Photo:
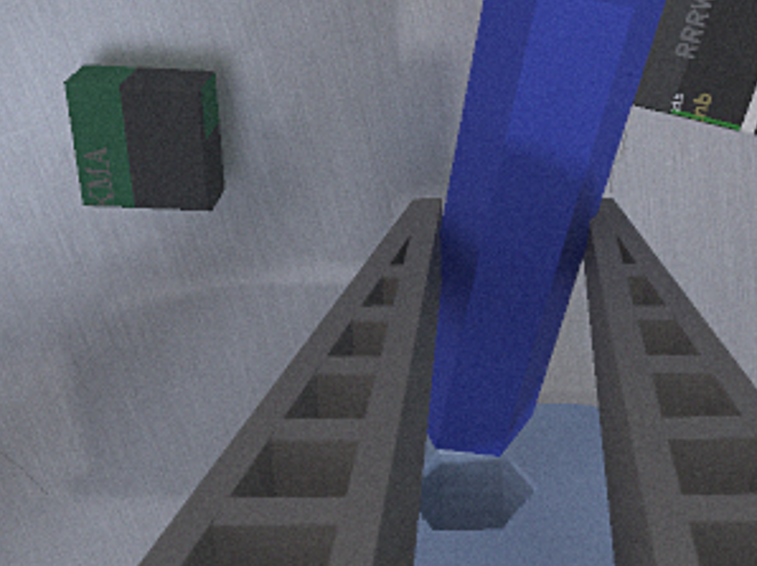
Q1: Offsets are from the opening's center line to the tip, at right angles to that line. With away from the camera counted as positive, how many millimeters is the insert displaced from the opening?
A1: 6.8 mm
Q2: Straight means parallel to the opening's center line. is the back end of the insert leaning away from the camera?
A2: no
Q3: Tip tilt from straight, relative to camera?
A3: 16° away from the camera.
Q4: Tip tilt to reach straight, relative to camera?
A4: 16° toward the camera.
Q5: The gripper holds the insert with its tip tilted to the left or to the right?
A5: The tip is tilted to the left.
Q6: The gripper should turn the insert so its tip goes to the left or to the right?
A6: So the tip goes to the right.
